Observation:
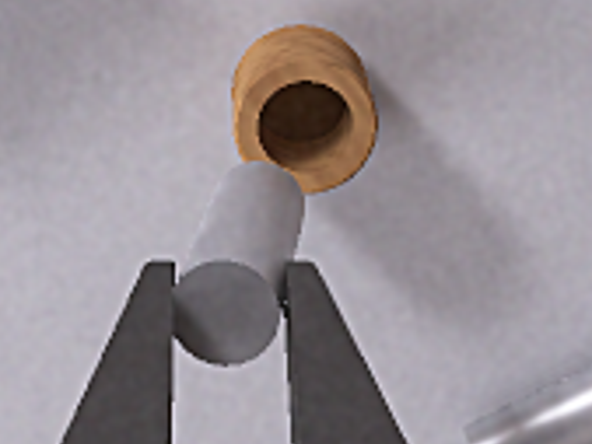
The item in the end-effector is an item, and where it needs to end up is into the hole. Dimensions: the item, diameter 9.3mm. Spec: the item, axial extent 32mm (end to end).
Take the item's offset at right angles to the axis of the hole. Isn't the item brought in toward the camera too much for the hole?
No

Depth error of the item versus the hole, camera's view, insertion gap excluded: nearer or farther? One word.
farther

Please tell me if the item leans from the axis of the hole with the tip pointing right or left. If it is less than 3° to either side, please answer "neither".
Right

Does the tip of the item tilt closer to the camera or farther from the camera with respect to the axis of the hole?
Farther

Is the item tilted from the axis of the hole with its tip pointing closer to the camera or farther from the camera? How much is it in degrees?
4.4° farther

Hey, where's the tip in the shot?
(258, 206)

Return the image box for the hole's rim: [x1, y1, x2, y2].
[257, 80, 354, 172]

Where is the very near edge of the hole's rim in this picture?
(300, 81)

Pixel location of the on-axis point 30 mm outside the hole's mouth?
(321, 228)

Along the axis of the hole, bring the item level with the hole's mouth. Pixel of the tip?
(255, 166)
